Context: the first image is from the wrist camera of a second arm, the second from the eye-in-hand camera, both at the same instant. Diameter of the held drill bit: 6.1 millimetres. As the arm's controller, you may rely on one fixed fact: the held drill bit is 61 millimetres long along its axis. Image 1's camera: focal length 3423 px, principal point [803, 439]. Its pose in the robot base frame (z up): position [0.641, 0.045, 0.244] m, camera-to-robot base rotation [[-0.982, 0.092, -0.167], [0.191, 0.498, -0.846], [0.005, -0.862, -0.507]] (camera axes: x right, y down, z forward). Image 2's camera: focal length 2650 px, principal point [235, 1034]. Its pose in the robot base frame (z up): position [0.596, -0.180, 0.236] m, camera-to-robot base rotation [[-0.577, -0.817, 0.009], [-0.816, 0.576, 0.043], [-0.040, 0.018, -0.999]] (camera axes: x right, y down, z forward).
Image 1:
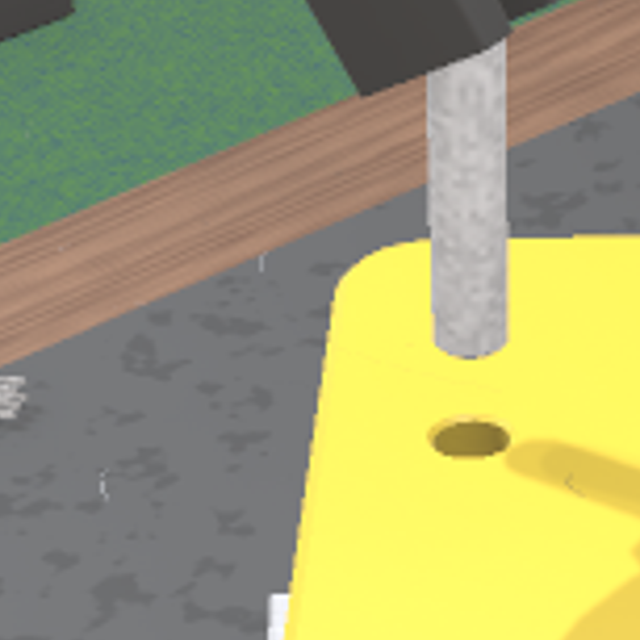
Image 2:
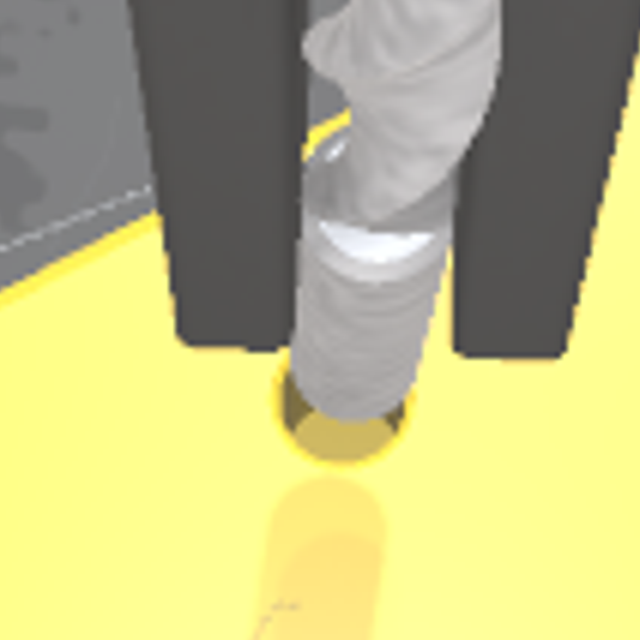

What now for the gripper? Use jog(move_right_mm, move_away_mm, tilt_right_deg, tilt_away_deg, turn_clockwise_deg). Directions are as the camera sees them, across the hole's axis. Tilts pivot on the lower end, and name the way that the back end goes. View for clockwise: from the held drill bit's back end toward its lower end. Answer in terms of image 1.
jog(-0.3, -0.5, -2, -1, 0)
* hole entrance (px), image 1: [471, 435]
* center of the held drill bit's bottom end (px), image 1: [470, 344]
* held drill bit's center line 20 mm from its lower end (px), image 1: [466, 118]
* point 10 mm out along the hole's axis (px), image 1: [466, 328]
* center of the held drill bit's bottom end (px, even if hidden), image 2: [354, 359]
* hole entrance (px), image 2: [342, 398]
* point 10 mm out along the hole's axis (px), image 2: [342, 351]
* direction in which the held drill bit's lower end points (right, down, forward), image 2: [0.01, -0.03, 1.00]
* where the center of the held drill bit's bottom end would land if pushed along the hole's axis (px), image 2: [353, 398]
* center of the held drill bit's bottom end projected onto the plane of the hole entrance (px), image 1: [475, 432]
